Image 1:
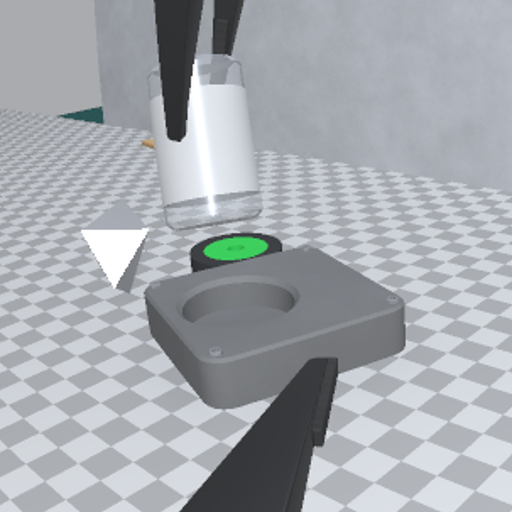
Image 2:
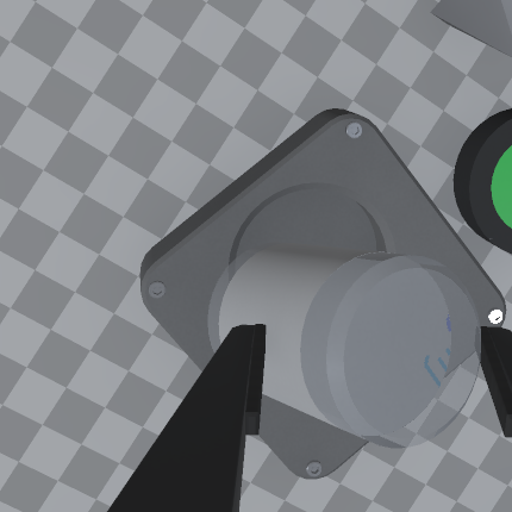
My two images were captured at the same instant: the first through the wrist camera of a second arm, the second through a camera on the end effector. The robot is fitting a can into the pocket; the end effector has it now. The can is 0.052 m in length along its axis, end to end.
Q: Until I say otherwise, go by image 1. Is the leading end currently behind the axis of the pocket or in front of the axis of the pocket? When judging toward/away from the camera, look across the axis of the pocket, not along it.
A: In front
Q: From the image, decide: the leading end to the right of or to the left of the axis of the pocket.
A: Left
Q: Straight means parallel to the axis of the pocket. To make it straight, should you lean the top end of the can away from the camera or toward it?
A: toward
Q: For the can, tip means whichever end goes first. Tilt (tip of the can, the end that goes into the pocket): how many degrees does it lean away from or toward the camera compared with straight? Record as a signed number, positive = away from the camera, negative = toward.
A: -20°
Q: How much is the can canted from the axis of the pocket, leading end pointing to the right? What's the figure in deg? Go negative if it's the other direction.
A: 3
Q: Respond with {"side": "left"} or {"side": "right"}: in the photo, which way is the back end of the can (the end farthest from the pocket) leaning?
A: {"side": "left"}
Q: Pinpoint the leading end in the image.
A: [215, 223]
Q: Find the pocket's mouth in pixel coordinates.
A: [237, 299]
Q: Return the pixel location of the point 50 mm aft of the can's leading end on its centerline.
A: [194, 72]
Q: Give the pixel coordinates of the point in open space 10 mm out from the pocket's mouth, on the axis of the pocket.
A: [234, 273]
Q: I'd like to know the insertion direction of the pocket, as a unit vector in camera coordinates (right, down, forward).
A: [0.01, 0.95, 0.31]
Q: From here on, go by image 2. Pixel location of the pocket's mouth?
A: [314, 267]
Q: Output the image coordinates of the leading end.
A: [271, 314]
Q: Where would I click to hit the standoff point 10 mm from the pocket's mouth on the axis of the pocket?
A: [322, 278]
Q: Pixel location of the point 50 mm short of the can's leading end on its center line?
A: [407, 350]
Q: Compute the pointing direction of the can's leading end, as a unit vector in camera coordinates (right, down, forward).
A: [-0.49, 0.04, 0.87]
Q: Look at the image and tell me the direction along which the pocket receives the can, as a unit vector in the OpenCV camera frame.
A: [-0.20, -0.14, 0.97]
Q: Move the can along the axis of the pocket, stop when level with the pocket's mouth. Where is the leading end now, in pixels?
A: [250, 272]
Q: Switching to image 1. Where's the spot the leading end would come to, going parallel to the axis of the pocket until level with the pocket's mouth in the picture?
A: [226, 320]
